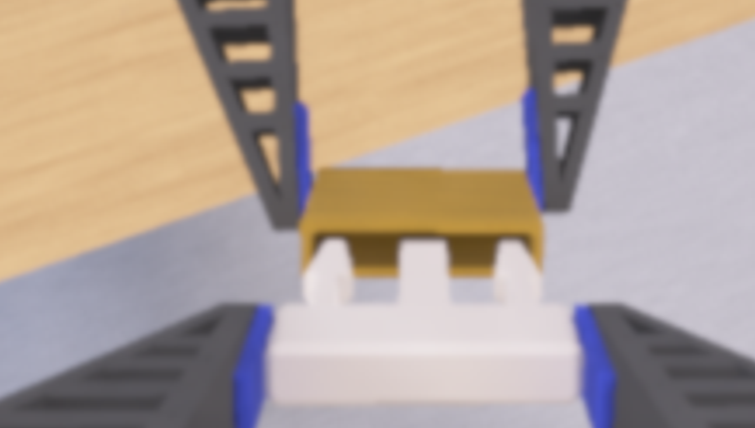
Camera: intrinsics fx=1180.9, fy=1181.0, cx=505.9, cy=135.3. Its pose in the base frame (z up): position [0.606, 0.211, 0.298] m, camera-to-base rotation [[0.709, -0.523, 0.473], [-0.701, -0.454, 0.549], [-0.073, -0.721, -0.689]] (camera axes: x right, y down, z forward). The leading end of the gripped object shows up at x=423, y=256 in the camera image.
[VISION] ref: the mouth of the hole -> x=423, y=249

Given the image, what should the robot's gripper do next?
It's lined up and straight, so push it straight in.
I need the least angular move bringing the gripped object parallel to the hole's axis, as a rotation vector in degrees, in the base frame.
[0, 0, 0]
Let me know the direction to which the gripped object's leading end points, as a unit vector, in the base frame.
[0.52, 0.69, -0.50]
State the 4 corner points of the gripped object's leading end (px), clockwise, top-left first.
x=323, y=240, x=521, y=241, x=520, y=271, x=323, y=270
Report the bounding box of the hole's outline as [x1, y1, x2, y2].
[310, 231, 533, 267]
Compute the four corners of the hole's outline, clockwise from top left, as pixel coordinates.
x=310, y=231, x=533, y=232, x=532, y=267, x=311, y=267
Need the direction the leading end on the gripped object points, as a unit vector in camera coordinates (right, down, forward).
[-0.07, -0.22, 0.97]
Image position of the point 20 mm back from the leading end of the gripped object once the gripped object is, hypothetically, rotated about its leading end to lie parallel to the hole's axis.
x=424, y=304
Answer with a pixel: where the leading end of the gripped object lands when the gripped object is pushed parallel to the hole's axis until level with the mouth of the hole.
x=423, y=249
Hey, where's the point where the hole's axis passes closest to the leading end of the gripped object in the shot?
x=423, y=256
